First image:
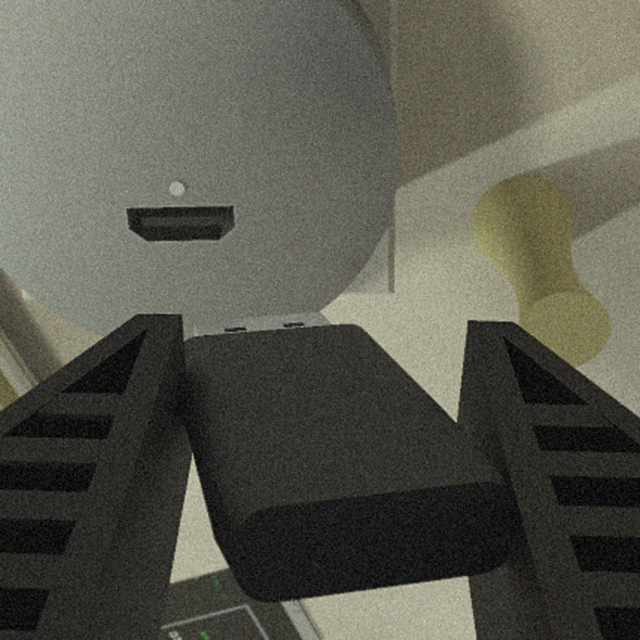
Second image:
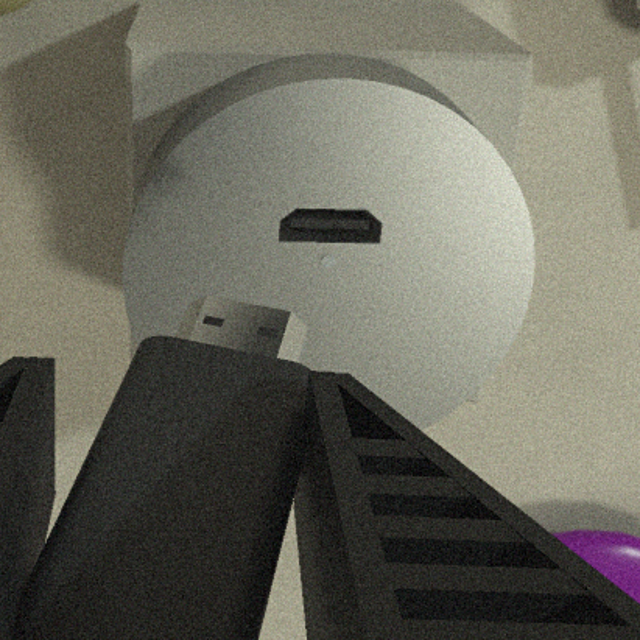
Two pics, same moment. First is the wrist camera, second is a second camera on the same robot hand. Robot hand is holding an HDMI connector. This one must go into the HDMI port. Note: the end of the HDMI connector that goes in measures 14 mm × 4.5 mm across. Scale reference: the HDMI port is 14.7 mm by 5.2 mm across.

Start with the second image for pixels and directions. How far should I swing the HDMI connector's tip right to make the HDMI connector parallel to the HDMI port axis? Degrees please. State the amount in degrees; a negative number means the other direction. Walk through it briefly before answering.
Tip at (248, 316)
30 mm back along its center line: (172, 528)
If it were straight, that would be at (259, 472)
The difference has a component of 101.4 px left
At about 11.15 px/mm, that's 101.4 / 11.15 = 9.1 mm
Its rear end leans asin(9.1 / 30) = 18° that way, so its tip points right
=> -18

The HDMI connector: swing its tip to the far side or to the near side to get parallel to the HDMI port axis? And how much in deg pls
Far side, 12°

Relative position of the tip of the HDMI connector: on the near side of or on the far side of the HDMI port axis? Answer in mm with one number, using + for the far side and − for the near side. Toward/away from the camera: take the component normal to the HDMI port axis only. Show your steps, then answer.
The second image: tip at (248, 316), HDMI port at (330, 225)
The first image: tip at (258, 336), HDMI port at (181, 223)
Let g be the gap along the axis, d the offset away from the second image's camera, and s the offset to the right in the second image
s ≈ -12.3 mm
In the second image it looks 7.3 mm out along the axis: 0.38 g + 0.92 d + 0.11 s = 7.3
In the first image it looks 9.1 mm out along the axis: 0.46 g - 0.73 d + 0.5 s = 9.1
Solving: g = 29.0 mm, d = -2.6 mm
=> -2.6
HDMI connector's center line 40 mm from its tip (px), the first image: (357, 503)
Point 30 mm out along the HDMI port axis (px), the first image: (142, 344)
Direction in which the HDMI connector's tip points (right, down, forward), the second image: [0.22, -0.61, 0.76]
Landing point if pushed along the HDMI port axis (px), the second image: (241, 224)
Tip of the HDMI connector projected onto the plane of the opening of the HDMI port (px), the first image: (273, 221)

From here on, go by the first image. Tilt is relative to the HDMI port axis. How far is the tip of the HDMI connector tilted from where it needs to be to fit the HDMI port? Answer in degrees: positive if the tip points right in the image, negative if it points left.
-10°

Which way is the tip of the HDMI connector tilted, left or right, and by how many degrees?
Left, 10 degrees
